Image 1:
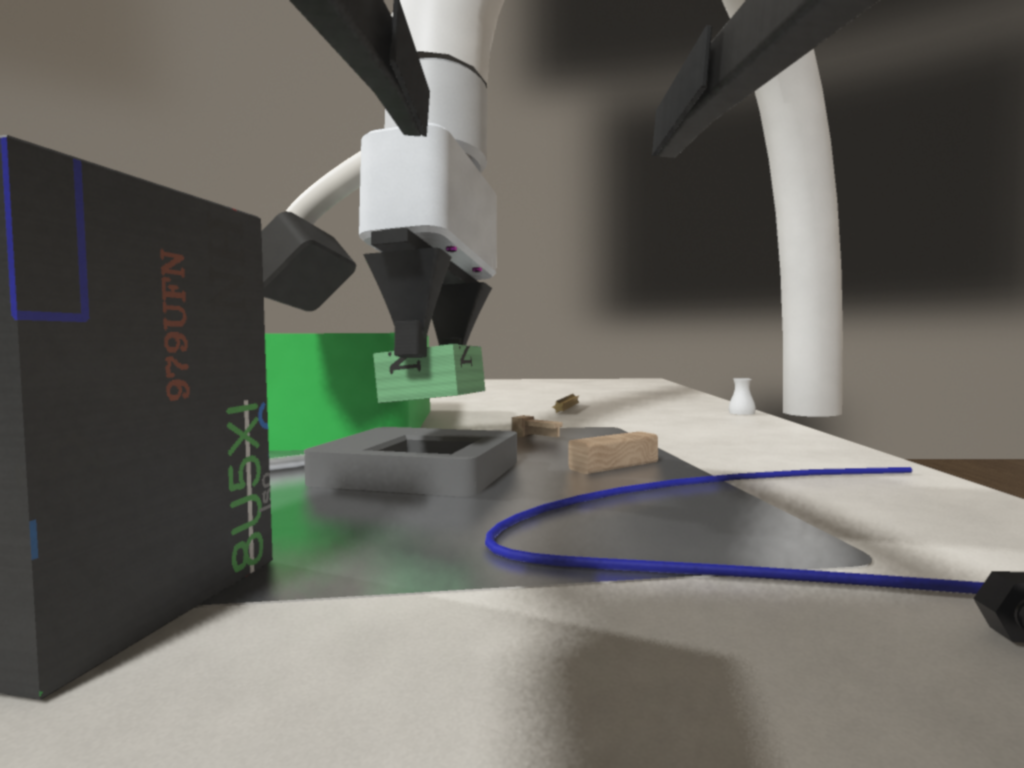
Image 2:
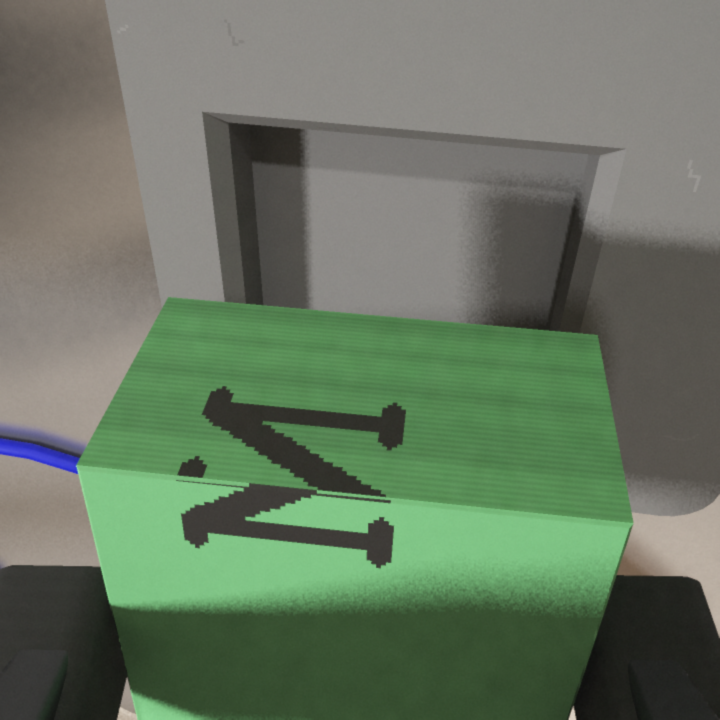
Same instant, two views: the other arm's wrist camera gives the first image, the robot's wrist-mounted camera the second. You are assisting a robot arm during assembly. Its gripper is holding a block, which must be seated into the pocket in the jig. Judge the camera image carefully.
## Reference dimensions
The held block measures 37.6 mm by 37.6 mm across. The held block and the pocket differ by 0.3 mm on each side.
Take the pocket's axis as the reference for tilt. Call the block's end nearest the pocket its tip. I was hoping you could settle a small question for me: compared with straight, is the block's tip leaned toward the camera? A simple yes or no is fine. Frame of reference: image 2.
No
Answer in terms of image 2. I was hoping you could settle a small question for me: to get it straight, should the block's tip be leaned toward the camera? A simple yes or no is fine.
Yes
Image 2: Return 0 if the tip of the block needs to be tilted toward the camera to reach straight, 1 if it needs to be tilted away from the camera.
0
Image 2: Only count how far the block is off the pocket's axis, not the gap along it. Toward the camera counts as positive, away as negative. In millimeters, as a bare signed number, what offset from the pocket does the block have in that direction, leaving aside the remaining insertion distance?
-4.7
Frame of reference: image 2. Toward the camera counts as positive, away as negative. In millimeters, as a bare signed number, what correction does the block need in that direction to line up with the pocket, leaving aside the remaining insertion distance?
4.7
